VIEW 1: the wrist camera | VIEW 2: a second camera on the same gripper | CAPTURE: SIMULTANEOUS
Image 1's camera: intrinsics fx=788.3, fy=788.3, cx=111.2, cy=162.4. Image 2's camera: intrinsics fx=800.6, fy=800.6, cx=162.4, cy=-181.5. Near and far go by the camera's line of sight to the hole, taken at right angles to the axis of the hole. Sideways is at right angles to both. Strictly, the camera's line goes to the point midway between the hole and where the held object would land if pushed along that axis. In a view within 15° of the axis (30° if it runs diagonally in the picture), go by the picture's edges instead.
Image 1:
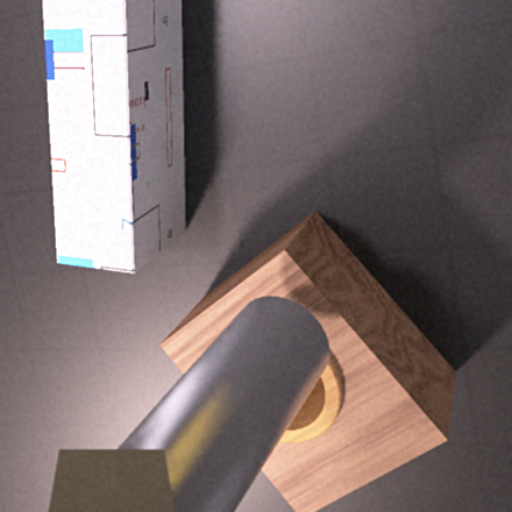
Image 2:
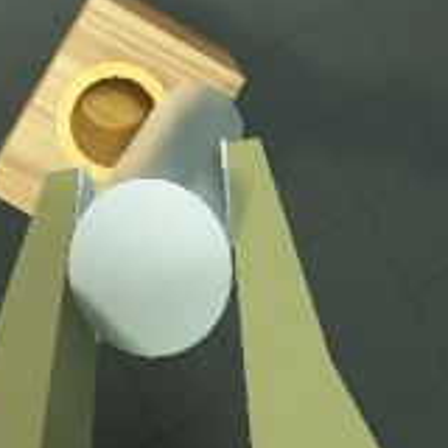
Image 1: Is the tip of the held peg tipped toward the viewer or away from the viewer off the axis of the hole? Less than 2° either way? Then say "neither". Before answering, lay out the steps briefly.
If it were straight, the held peg would be seen about 29° from end-on
It's seen about 39° from end-on
Its rear end leans 39 - 29 = 10° away from the viewer, so its tip points toward the viewer
=> Toward
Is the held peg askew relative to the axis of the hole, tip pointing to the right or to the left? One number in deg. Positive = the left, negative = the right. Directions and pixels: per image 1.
-4
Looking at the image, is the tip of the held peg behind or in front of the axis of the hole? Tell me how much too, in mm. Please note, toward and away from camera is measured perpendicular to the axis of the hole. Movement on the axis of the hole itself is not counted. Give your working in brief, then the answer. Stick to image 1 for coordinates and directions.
Image 1: tip at (281, 340), hole at (278, 387)
Image 2: tip at (196, 129), hole at (114, 122)
Let g be the gap along the axis, d the offset away from image 1's camera, and s the offset to the right in image 1
s ≈ -4.7 mm
In image 1 it looks -9.6 mm out along the axis: 0.52 g + 0.85 d + 0.02 s = -9.6
In image 2 it looks 19.9 mm across the axis (right is positive): -1.0 d - 0.09 s = 19.9
Solving: g = 13.6 mm, d = -19.5 mm
=> 19.5 mm in front
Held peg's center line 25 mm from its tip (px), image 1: (235, 401)
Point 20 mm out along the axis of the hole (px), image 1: (256, 428)
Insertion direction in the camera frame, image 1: [0.44, -0.21, 0.87]
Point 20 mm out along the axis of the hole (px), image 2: (113, 147)
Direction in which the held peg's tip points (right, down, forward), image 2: [0.11, 0.17, 0.98]
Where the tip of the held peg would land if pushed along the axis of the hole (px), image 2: (191, 113)
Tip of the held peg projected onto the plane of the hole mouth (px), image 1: (295, 317)
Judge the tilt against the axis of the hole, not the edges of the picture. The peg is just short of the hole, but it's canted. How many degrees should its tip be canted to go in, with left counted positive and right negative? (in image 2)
+8°
